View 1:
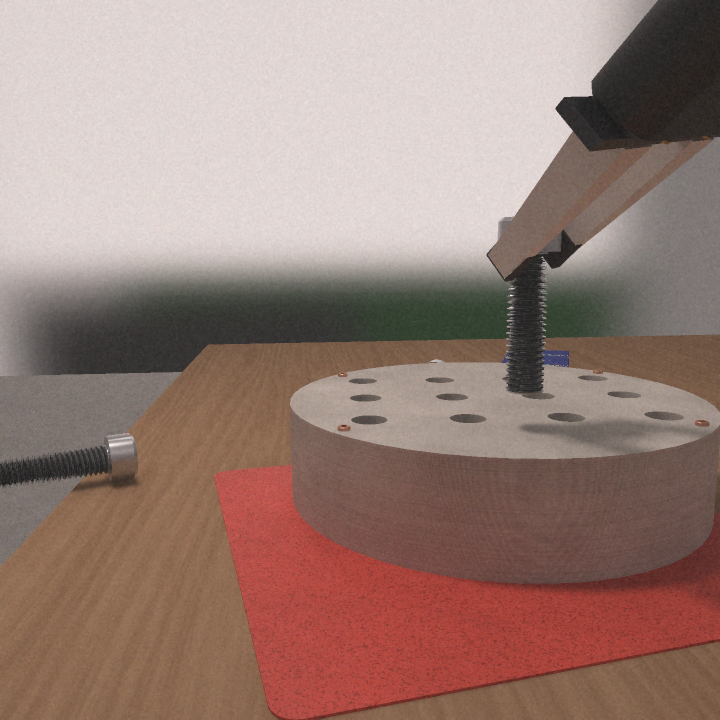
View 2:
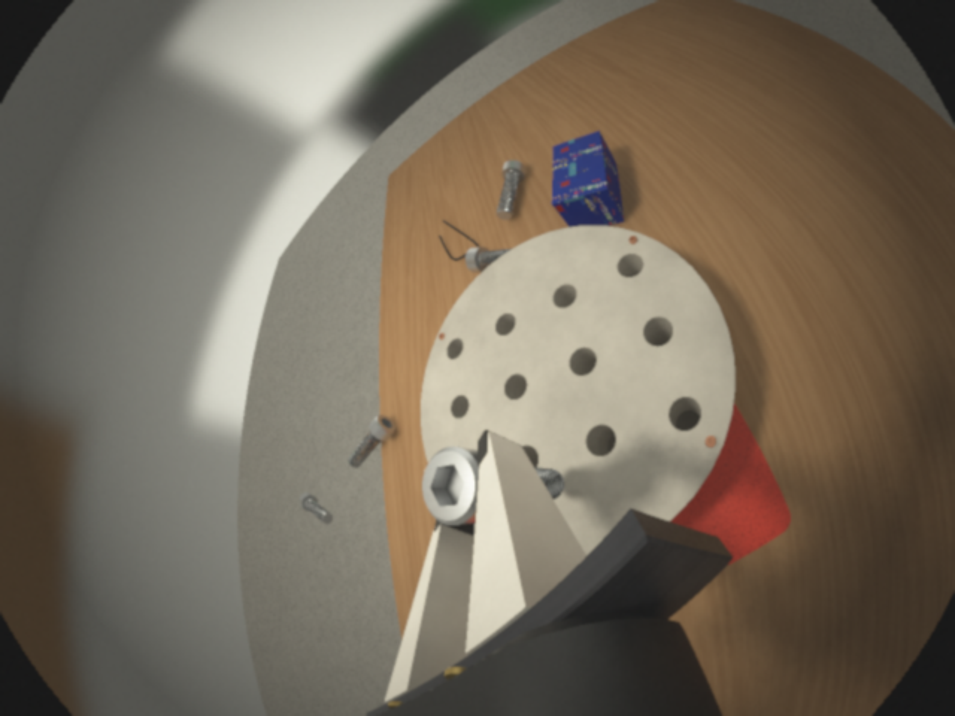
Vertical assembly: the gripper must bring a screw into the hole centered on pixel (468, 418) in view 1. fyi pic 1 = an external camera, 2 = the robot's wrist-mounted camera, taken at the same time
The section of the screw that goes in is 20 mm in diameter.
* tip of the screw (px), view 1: (524, 391)
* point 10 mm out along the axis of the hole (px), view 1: (468, 400)
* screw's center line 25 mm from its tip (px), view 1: (525, 343)
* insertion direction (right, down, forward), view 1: [0.01, 0.99, 0.17]
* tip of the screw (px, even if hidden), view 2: (550, 484)
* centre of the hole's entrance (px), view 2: (526, 459)
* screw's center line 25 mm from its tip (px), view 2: (529, 485)
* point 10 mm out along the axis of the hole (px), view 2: (518, 458)
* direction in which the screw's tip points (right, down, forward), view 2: [0.63, 0.30, 0.72]
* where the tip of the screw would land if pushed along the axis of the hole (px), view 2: (563, 483)
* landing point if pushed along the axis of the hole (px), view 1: (522, 428)
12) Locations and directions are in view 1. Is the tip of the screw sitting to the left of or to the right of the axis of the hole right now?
right
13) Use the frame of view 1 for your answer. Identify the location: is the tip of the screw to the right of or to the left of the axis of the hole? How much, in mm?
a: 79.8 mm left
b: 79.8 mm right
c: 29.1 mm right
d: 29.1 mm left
c
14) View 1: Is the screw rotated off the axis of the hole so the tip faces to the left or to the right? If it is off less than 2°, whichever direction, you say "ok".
ok
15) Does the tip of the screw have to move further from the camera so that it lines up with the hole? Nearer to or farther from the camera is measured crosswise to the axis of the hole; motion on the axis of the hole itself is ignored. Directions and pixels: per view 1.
yes
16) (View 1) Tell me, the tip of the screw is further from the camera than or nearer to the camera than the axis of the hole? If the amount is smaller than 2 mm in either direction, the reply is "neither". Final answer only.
nearer
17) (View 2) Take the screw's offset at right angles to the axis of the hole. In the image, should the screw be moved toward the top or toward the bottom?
Top
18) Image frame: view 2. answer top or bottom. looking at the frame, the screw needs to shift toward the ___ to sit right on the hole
top
